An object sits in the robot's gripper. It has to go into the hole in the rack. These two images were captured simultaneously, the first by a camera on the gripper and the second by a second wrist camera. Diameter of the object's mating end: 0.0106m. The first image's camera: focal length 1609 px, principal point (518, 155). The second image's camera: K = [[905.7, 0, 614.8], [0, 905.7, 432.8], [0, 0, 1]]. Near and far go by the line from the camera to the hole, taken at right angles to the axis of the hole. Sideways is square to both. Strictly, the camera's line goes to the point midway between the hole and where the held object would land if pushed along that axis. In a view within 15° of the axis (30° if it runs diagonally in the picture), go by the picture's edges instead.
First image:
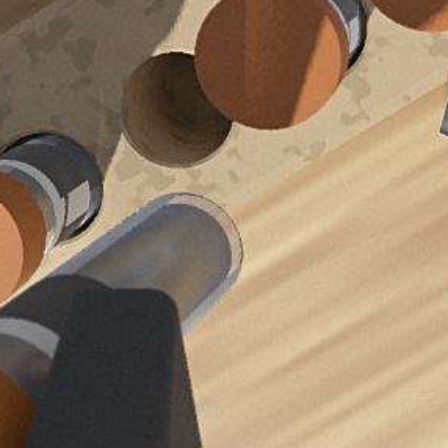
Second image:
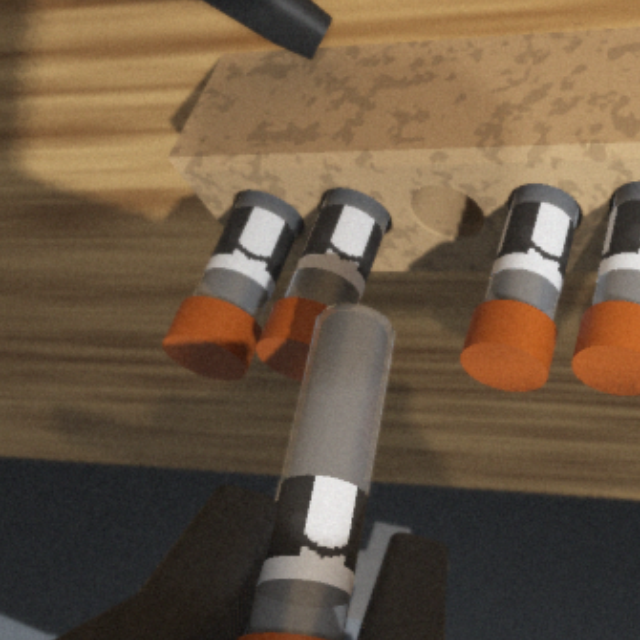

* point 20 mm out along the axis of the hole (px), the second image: (414, 313)
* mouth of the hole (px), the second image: (447, 213)
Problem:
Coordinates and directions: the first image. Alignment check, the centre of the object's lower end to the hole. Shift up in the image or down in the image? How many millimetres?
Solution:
up, 8.1 mm
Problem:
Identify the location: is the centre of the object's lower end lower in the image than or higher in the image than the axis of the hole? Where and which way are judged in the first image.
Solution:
lower
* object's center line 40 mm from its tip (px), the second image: (301, 606)
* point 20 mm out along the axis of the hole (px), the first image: (132, 138)
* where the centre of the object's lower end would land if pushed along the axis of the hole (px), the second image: (413, 166)
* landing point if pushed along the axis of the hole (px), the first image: (243, 184)
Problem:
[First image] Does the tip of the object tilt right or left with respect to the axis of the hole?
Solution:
right
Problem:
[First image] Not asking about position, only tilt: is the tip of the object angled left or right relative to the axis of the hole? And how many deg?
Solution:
right, 7.2 degrees
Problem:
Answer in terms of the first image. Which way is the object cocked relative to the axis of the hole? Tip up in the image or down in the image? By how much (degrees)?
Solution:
up, 3.0 degrees
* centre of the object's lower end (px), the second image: (356, 323)
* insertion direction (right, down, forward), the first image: [0.00, -0.17, 0.99]
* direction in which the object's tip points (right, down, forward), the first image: [0.12, -0.22, 0.97]
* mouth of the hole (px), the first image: (176, 108)
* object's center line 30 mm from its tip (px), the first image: (50, 365)
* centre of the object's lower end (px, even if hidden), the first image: (188, 247)
